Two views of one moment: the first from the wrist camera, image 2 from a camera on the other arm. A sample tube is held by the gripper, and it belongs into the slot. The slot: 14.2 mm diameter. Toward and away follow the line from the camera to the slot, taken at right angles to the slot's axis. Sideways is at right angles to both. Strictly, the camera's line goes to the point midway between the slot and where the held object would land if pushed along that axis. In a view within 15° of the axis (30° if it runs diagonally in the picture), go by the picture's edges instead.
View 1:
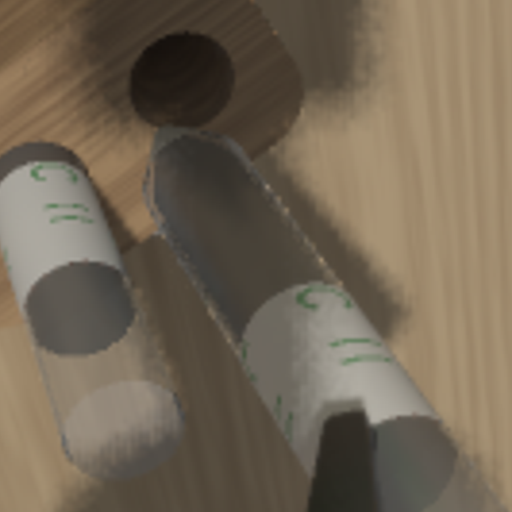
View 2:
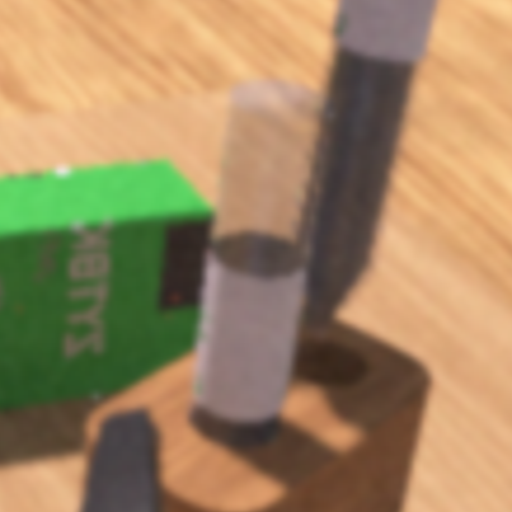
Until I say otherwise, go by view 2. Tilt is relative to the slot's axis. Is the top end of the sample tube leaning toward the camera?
No

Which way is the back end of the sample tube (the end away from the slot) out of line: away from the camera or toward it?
Away from the camera

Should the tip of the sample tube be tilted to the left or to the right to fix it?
The tip should be tilted to the right.

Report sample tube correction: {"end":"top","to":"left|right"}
{"end":"top","to":"left"}

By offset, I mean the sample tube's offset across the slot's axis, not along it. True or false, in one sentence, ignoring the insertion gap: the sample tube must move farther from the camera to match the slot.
True, it must move farther from the camera.

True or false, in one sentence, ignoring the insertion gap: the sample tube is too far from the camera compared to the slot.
False, it is not too far from the camera.

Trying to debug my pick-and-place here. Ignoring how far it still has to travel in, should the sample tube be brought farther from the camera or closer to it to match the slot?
Farther

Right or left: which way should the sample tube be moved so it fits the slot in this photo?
right
